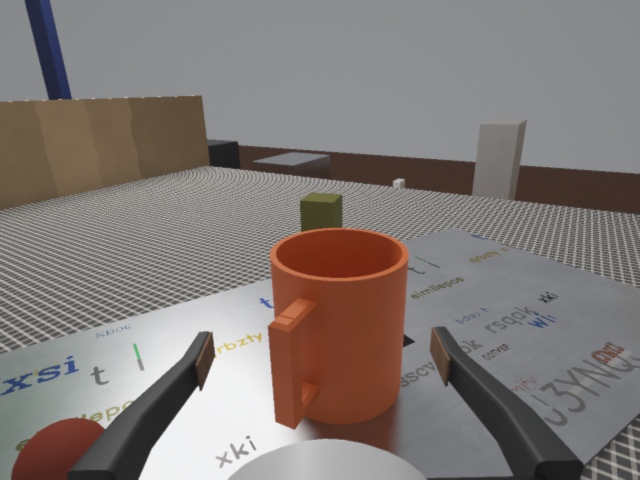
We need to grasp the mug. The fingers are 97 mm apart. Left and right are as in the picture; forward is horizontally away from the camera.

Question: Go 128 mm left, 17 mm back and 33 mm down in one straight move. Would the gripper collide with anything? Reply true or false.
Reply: false
